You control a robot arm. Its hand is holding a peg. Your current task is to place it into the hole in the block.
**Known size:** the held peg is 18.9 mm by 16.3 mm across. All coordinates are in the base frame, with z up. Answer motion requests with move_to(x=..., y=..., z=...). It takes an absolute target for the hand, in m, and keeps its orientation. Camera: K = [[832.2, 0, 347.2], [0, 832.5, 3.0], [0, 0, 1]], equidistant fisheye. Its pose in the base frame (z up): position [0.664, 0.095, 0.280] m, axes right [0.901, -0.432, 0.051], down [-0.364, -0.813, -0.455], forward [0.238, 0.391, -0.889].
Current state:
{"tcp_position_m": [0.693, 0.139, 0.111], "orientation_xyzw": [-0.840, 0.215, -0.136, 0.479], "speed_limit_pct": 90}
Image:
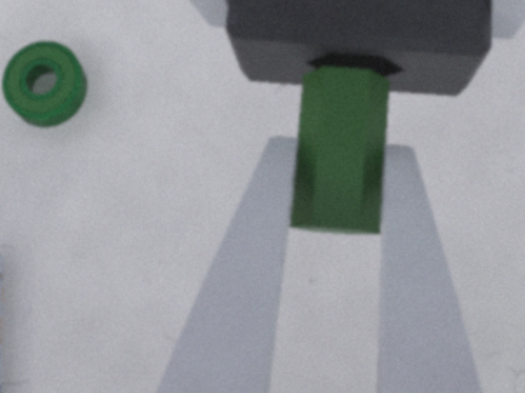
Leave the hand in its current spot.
move_to(x=0.693, y=0.139, z=0.111)
